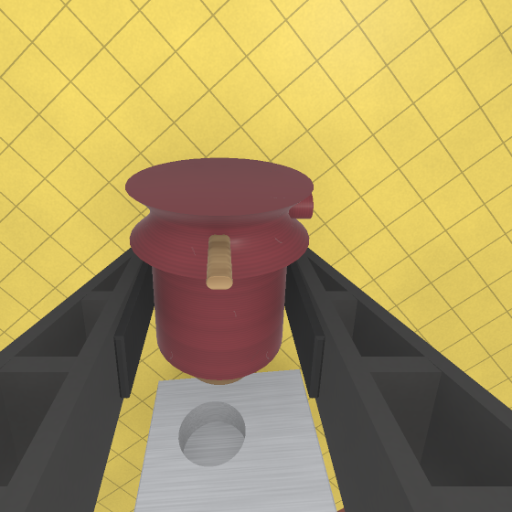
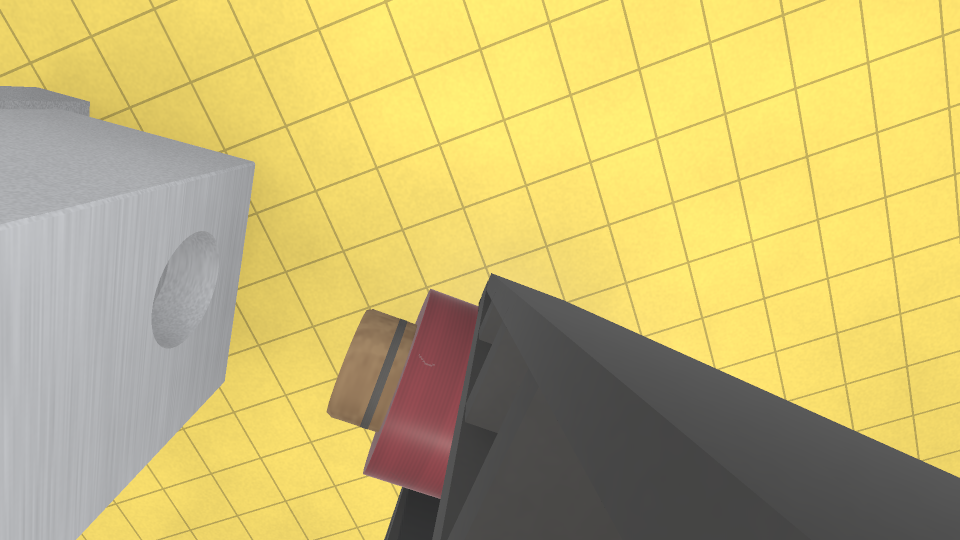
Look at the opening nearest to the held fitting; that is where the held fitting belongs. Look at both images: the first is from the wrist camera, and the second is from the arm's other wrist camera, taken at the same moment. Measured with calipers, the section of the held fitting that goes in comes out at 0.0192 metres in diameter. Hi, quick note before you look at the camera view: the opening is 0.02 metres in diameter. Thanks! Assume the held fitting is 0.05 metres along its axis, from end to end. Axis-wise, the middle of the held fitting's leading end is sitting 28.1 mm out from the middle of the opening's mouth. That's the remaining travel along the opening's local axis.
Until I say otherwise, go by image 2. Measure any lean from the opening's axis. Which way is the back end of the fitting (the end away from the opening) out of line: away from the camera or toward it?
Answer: Away from the camera
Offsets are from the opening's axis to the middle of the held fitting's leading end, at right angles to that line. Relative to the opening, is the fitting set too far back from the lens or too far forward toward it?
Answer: Too far back from the lens, 2 mm.
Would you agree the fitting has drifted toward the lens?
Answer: No
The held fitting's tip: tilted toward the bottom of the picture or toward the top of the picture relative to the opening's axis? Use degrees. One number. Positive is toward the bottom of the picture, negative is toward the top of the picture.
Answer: -5
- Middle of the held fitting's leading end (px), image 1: (219, 356)
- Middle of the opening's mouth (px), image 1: (212, 431)
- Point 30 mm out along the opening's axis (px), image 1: (199, 350)
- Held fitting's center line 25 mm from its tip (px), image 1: (219, 276)
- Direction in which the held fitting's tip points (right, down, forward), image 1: [0.00, 0.95, 0.31]
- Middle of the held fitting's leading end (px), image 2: (347, 360)
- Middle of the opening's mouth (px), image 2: (188, 289)
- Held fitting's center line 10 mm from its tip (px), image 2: (403, 379)
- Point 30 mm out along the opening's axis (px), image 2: (366, 334)
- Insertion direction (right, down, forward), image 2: [-0.96, -0.26, -0.07]
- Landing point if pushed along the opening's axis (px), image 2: (182, 319)
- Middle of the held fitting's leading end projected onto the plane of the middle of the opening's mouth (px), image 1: (229, 432)
